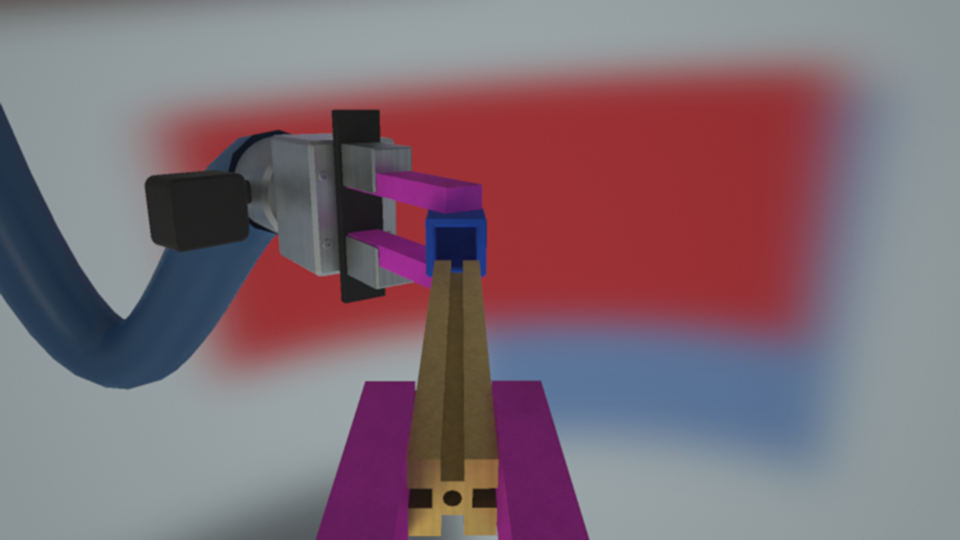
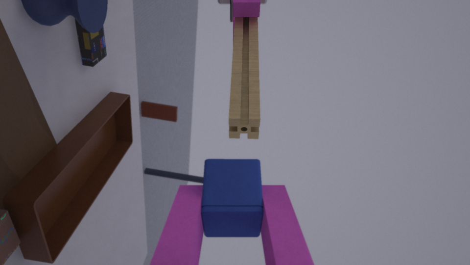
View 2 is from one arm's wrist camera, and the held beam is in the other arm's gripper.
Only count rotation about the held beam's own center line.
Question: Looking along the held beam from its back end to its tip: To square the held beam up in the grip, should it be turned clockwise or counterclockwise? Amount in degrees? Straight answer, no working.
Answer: 0°
